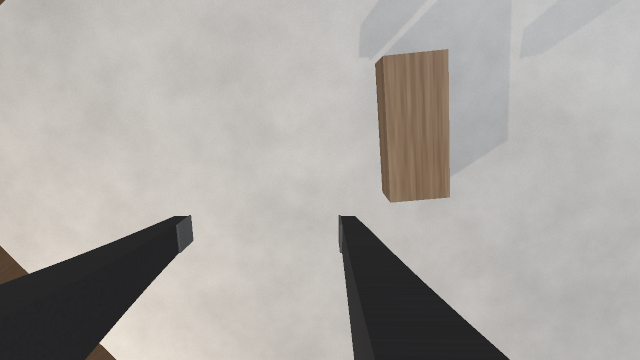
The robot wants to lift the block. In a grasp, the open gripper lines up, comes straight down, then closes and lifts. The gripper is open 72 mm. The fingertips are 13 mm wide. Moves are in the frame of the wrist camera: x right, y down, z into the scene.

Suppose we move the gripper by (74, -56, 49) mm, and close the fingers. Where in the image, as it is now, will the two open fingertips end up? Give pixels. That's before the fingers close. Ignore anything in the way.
(337, 130) and (447, 129)

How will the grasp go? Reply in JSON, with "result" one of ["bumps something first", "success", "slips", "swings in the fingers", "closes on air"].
{"result": "success"}
